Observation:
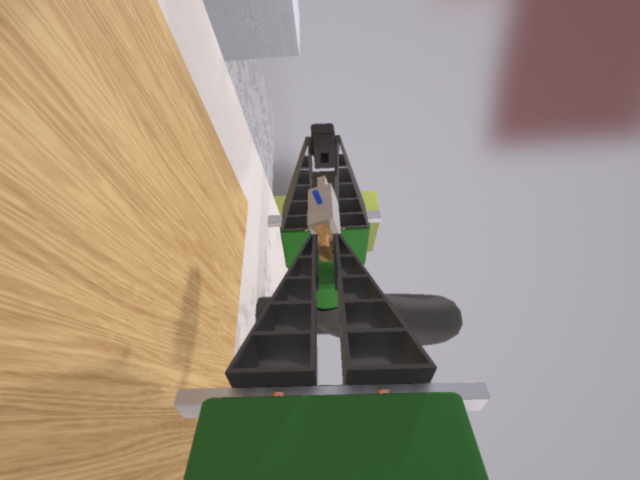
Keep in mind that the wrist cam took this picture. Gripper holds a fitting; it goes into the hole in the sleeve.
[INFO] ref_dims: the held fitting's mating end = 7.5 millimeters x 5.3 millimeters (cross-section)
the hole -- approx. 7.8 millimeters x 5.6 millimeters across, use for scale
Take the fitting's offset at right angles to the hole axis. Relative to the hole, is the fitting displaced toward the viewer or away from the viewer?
Away from the viewer
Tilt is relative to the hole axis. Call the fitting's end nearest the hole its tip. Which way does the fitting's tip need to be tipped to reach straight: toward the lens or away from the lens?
Toward the lens, by 2°.
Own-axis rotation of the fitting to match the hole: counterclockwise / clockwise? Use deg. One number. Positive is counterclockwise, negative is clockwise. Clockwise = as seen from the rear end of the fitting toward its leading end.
-18
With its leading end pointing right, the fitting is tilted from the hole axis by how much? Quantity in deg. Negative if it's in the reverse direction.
+1
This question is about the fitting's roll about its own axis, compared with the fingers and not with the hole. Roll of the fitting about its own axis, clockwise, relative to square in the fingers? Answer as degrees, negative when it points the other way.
-18
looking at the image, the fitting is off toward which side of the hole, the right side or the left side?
the left side
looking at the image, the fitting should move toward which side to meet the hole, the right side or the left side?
the right side
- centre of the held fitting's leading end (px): (322, 181)
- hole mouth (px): (324, 158)
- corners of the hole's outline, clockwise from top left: (320, 153), (328, 152), (328, 162), (320, 163)
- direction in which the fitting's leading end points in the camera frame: [-0.01, -0.67, 0.74]
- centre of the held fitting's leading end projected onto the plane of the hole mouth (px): (321, 165)
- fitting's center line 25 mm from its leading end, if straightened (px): (324, 204)
